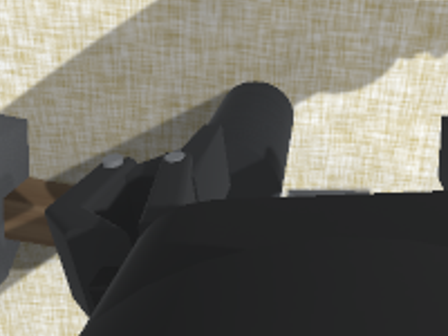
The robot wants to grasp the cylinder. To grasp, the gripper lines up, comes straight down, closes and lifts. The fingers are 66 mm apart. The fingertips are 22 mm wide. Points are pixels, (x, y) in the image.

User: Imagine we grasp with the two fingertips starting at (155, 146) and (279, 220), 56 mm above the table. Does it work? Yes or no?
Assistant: Yes
